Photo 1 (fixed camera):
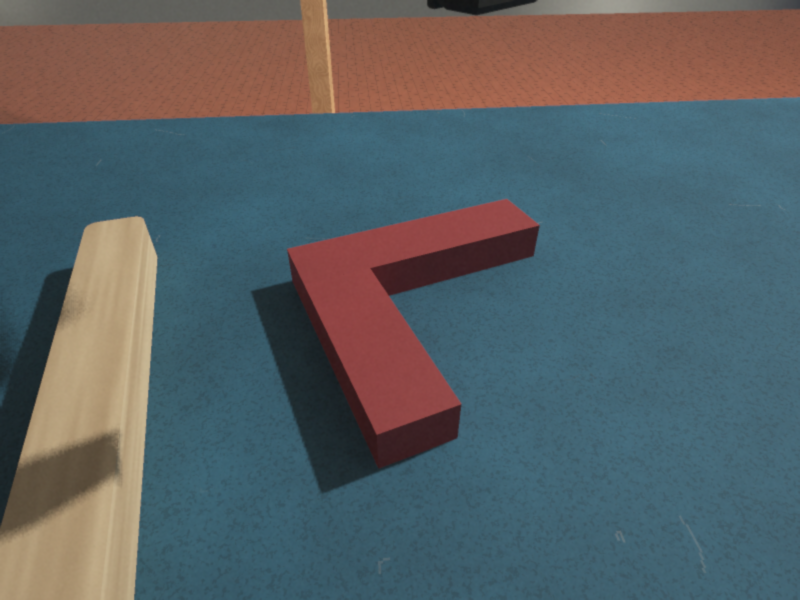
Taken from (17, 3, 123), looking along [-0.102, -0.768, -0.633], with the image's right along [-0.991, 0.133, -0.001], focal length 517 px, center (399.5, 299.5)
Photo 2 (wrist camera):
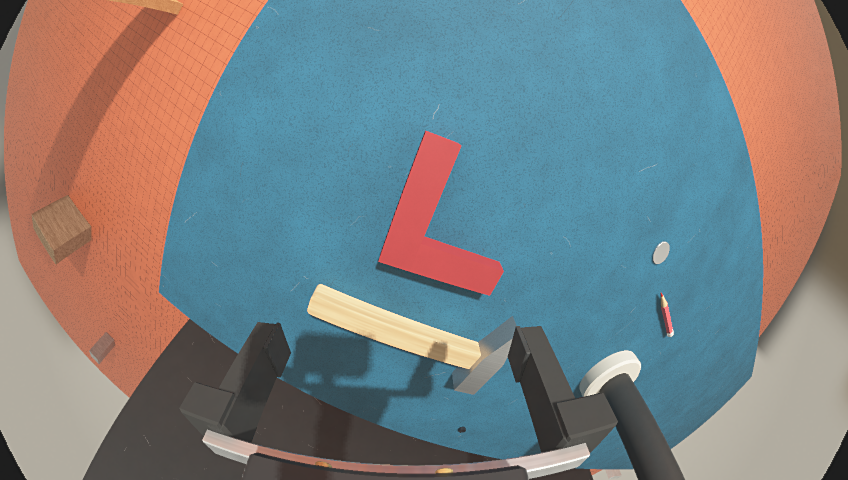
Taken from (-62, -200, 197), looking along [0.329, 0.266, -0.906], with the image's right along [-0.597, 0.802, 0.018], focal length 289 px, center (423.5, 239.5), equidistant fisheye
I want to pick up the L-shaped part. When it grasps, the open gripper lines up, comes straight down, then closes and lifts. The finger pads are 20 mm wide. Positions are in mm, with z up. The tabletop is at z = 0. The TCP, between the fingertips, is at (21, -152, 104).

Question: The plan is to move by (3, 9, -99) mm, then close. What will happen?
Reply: A finger hits the L-shaped part on the way in.

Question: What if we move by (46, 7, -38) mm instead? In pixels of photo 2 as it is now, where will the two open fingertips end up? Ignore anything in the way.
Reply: (293, 340) and (452, 346)

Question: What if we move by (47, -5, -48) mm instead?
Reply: (283, 323) and (436, 329)

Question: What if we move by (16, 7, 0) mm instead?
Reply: (288, 359) and (497, 365)

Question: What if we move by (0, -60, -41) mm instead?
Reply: (229, 235) and (407, 235)
